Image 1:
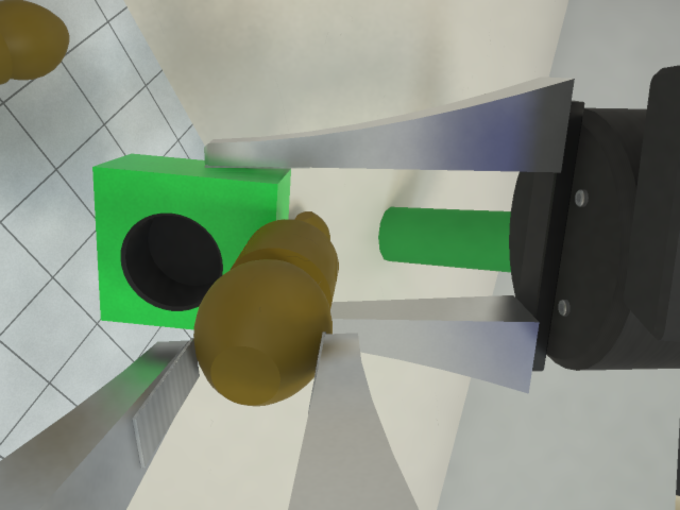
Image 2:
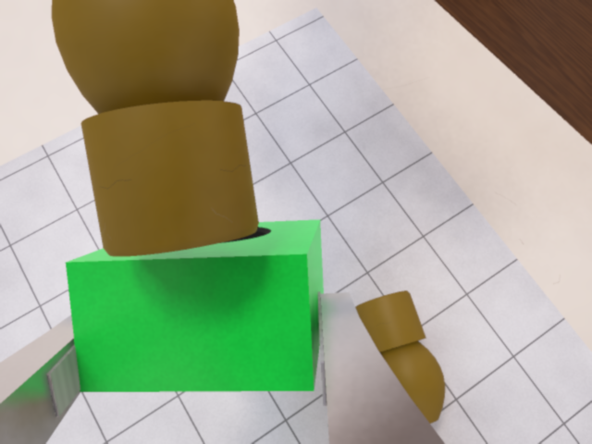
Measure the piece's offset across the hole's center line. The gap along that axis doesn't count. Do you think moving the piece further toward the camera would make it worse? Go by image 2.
Yes
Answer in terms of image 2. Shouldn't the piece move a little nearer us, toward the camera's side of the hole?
No
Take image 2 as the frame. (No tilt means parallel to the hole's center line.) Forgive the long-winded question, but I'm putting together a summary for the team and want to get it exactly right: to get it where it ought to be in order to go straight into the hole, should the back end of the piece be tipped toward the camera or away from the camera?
Toward
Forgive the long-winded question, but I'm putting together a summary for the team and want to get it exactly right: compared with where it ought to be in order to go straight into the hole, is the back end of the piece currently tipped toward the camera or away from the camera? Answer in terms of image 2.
Away
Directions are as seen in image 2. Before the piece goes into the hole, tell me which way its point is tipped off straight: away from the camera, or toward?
Toward
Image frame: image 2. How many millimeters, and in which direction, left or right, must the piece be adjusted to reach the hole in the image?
5 mm, right
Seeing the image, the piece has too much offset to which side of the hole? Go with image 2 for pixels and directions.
The left
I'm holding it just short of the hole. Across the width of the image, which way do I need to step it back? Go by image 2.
To the right.
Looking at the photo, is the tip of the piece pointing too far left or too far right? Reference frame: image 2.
It's pointing too far right.
